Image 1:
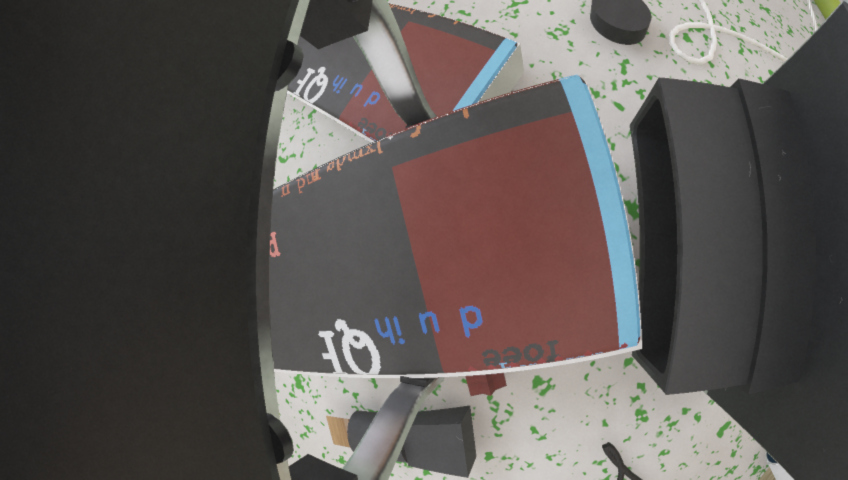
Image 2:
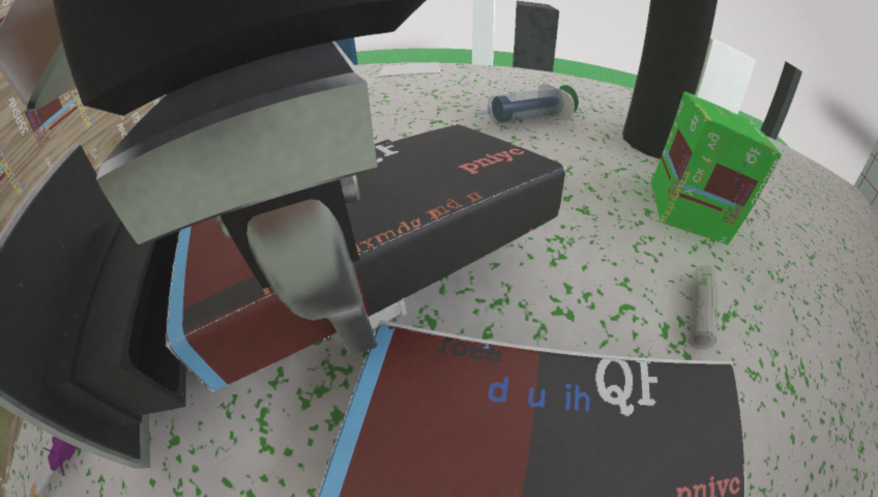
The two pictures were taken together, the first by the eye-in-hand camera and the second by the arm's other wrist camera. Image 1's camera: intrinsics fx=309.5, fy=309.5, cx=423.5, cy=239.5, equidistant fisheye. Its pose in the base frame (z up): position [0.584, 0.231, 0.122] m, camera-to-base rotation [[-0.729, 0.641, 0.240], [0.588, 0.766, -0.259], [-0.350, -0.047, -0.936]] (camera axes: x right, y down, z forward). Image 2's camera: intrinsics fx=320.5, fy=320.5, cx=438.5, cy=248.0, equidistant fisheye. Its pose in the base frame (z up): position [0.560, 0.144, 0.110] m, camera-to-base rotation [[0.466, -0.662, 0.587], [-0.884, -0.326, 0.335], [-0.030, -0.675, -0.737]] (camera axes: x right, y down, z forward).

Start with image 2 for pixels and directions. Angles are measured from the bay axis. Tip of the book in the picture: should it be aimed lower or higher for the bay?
higher

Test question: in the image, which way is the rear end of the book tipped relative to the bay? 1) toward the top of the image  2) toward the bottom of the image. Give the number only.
1

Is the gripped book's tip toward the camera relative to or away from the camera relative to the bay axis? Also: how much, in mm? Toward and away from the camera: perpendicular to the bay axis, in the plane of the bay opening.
toward, 5.3 mm

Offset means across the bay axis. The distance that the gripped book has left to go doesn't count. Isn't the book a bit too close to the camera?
Yes

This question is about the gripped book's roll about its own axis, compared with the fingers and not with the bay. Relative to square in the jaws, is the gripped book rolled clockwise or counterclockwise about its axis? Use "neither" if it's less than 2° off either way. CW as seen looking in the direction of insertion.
clockwise

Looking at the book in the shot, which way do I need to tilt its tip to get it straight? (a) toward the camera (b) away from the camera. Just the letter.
b

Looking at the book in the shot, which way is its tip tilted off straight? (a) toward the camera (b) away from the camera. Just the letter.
a

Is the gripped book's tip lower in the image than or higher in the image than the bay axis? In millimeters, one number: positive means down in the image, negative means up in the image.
3.3

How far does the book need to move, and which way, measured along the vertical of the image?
3.3 mm toward the top

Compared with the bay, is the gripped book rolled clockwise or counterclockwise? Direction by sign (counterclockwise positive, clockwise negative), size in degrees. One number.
-9
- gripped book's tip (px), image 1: [615, 209]
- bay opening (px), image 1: [656, 235]
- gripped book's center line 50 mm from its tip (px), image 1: [433, 252]
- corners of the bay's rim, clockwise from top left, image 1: [656, 93], [662, 378], [635, 349], [632, 129]
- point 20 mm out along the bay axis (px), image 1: [585, 234]
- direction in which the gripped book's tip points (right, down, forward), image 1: [0.89, -0.22, -0.39]
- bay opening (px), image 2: [167, 292]
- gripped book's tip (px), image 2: [189, 294]
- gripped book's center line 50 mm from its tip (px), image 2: [322, 233]
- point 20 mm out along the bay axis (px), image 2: [211, 276]
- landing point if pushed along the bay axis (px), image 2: [163, 304]
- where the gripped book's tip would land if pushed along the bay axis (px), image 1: [657, 210]
